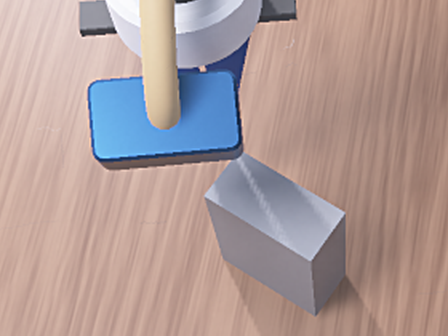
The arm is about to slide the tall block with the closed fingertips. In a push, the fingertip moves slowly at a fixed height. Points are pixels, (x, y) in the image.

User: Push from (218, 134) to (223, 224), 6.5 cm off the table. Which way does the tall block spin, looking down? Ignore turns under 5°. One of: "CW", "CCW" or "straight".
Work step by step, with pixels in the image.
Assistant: In the image, it goes mostly down.
The center of mass is at (279, 237). Projected to the push's height, it's at (277, 224).
The push's line passes left of the center of mass.
Pushing down, left of the center of mass, turns it counterclockwise.
Answer: CCW
